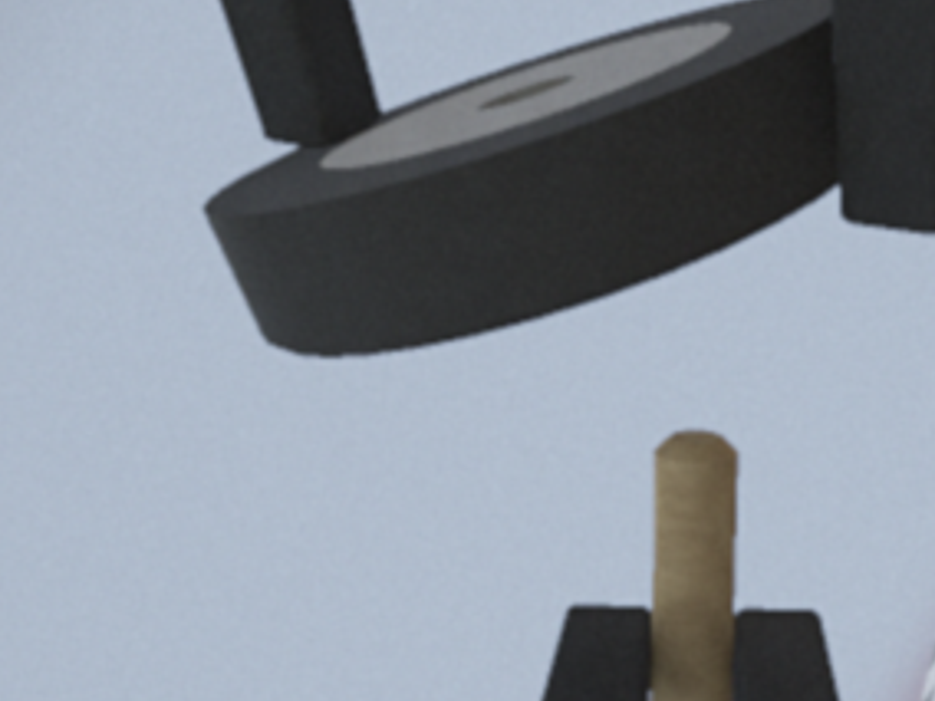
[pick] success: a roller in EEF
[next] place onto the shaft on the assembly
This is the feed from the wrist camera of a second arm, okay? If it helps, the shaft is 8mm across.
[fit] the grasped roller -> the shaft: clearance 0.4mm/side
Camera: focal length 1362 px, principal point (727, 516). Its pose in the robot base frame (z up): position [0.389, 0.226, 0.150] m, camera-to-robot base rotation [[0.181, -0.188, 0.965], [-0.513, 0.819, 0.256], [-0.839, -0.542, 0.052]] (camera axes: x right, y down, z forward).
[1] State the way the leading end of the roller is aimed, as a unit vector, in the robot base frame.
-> [0.30, 0.67, -0.68]

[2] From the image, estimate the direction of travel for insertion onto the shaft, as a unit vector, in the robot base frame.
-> [0.12, 0.87, -0.48]

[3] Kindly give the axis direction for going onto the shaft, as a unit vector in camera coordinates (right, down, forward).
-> [-0.02, 0.95, 0.31]

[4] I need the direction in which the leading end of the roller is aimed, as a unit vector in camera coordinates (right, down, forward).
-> [0.28, 0.86, 0.42]

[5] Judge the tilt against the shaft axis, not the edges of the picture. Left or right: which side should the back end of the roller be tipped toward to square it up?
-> Right

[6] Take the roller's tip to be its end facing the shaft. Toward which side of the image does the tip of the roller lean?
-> Right

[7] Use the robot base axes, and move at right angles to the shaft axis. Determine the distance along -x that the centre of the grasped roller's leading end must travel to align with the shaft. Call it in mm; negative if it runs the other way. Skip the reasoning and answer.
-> -1.0

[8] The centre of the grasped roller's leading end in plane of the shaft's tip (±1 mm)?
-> no

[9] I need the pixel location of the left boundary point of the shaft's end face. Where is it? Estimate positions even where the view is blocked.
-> (669, 436)

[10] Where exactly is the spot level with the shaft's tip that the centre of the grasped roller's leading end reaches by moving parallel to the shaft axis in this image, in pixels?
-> (574, 430)

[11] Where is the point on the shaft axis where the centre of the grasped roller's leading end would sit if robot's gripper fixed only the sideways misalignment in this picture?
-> (700, 229)

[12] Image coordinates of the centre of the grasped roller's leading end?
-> (572, 224)

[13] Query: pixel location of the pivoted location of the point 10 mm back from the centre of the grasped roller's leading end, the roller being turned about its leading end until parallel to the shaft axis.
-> (570, 108)

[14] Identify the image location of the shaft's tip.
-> (696, 436)

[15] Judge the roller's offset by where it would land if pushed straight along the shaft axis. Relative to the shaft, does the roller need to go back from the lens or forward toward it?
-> Forward toward the lens, 1.9 mm.

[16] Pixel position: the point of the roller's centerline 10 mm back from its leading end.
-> (533, 115)

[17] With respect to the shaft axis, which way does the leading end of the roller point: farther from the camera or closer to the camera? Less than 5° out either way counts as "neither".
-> farther

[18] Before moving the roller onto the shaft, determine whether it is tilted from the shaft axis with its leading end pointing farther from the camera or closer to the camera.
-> farther

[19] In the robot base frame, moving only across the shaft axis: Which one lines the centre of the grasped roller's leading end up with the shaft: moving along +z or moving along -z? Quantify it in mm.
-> 10.1 mm -z
